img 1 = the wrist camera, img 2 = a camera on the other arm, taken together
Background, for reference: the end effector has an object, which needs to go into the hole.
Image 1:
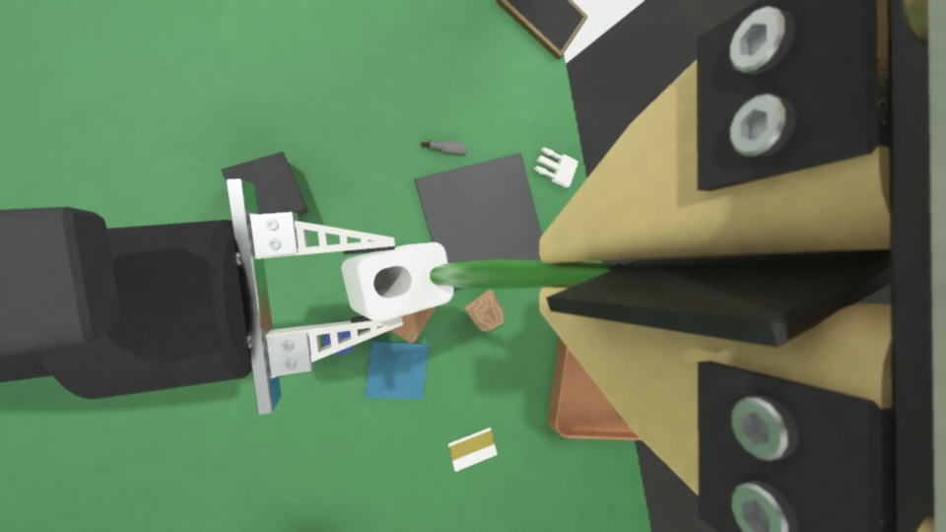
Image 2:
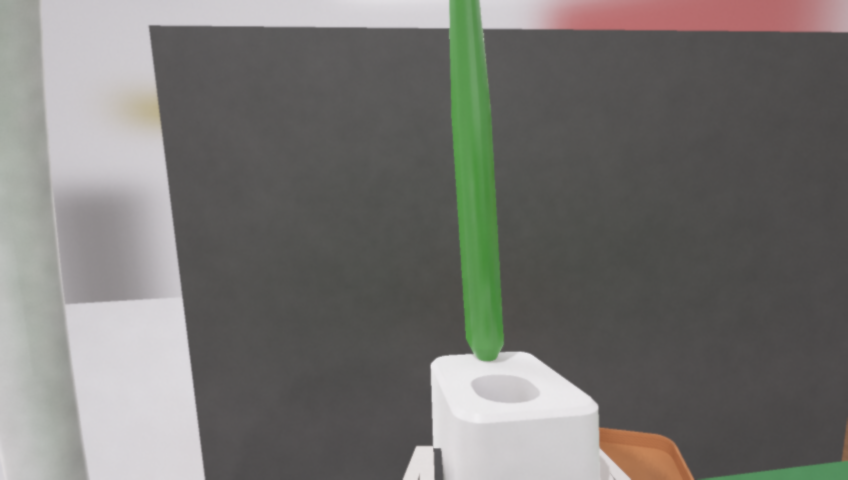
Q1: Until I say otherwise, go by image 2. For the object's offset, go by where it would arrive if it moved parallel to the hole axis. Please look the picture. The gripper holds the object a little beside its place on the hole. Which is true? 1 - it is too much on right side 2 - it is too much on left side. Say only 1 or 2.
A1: 2
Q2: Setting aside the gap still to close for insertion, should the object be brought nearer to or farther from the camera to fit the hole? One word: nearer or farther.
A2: nearer
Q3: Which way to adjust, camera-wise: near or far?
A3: Near.
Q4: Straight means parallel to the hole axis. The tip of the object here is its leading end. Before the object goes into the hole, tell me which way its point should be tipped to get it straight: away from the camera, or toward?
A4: Toward
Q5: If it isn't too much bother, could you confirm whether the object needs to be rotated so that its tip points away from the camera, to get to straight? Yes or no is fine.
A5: No
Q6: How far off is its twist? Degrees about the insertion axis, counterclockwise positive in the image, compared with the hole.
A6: +6
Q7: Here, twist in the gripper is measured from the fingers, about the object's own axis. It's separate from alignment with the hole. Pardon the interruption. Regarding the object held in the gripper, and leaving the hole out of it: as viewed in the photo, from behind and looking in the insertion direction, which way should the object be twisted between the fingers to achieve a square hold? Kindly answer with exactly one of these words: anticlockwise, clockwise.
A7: clockwise
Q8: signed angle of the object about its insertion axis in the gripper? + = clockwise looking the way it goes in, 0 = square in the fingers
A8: -19°
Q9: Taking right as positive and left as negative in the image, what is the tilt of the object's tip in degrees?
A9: 2°
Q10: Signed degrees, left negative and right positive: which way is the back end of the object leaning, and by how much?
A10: -2°
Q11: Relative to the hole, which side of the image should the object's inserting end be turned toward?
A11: Left
